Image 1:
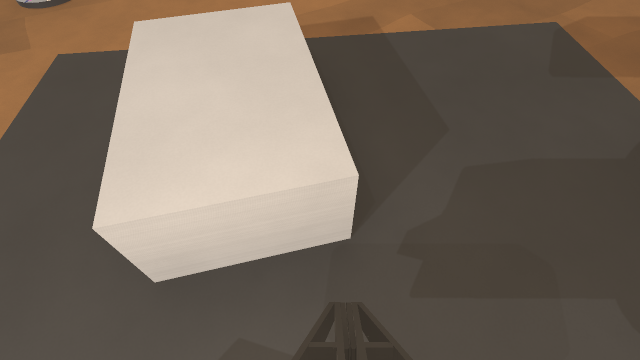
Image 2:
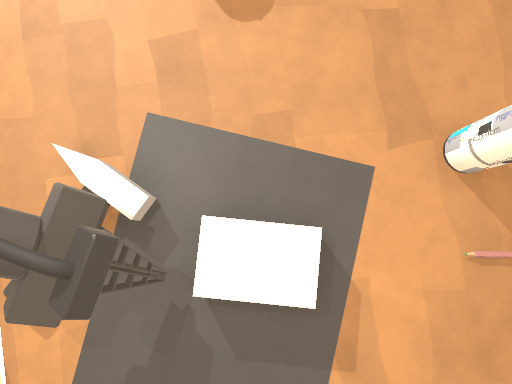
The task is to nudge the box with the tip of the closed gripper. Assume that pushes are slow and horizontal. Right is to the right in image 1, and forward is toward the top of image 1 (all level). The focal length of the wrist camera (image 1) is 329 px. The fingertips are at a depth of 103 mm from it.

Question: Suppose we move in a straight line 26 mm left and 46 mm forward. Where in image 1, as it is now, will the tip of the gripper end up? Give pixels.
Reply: [275, 192]

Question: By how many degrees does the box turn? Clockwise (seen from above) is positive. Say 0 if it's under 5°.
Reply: 0
